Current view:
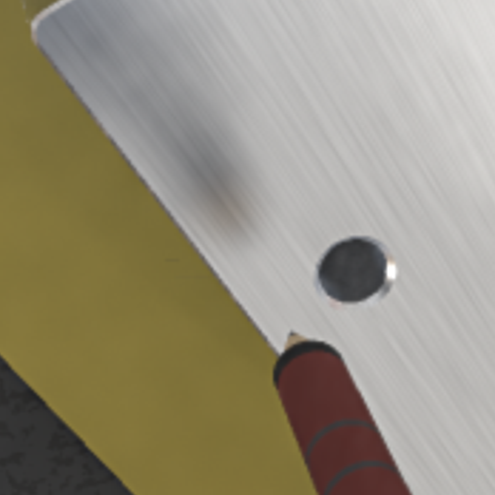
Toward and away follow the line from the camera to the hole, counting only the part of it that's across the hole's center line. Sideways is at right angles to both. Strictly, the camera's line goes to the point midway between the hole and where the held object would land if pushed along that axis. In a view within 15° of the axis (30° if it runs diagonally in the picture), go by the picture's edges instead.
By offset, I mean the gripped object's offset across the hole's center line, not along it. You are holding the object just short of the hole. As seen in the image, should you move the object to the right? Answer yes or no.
Yes
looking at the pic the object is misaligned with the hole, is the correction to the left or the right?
to the right
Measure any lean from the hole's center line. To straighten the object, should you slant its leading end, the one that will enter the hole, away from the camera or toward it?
toward
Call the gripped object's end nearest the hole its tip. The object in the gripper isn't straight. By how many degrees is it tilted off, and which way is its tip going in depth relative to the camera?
4.6°, tip away from the camera
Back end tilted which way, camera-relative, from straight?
Toward the camera.
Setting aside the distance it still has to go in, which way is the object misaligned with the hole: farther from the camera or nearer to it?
Nearer
